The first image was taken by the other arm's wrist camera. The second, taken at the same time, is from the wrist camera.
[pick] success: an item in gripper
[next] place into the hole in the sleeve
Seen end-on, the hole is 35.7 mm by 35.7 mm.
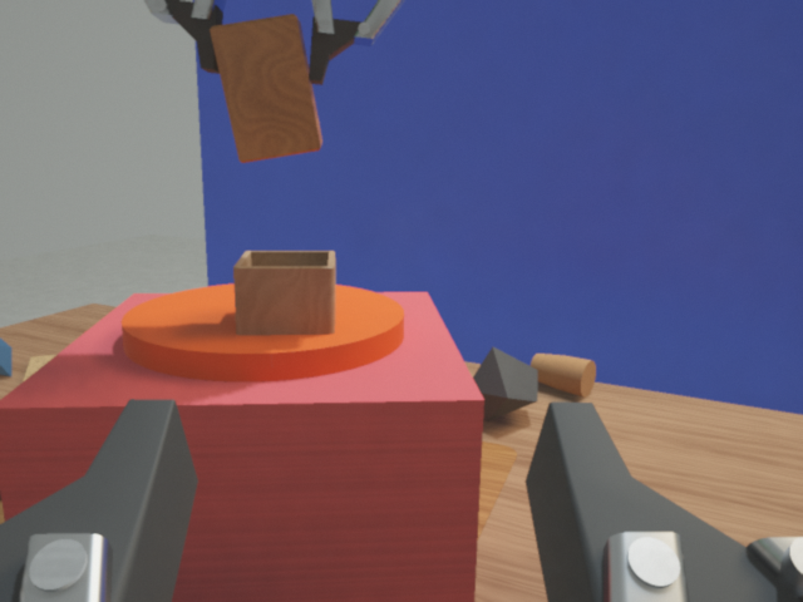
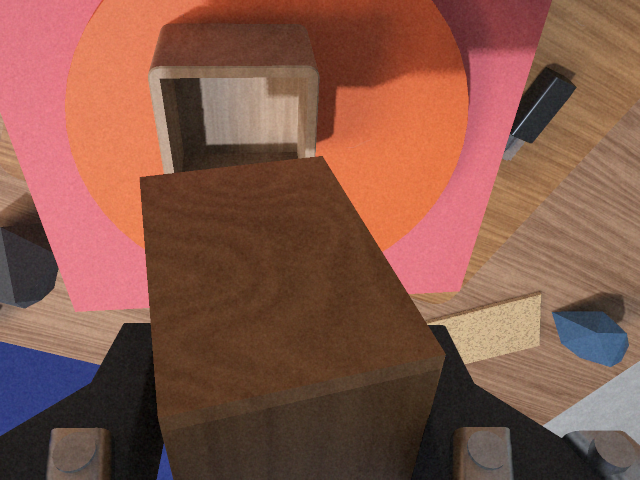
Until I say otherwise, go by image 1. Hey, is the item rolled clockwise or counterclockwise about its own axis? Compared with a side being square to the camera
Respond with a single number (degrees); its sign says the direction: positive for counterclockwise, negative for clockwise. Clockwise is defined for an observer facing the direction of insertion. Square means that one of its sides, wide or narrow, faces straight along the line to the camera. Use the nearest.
-5

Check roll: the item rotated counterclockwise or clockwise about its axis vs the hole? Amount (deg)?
0°

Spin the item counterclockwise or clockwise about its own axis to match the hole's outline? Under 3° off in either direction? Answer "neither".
neither

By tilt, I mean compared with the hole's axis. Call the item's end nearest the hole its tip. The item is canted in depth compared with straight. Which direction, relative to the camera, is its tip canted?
Away from the camera

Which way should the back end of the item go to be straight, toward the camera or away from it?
Away from the camera, by 3°.

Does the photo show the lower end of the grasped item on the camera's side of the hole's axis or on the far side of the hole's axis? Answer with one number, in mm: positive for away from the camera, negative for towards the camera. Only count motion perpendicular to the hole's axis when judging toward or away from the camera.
-6.0
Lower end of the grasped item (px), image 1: [283, 153]
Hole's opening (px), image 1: [287, 258]
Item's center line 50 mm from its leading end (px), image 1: [257, 24]
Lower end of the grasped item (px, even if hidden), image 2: [238, 236]
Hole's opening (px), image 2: [238, 142]
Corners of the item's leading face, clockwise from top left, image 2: [146, 178], [315, 158], [311, 281], [170, 305]
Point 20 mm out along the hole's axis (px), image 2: [239, 186]
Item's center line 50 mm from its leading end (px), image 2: [309, 468]
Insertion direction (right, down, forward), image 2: [-0.11, -0.66, 0.74]
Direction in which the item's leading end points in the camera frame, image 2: [-0.28, -0.60, 0.75]
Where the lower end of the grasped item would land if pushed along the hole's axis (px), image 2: [237, 121]
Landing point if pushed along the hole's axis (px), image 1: [286, 261]
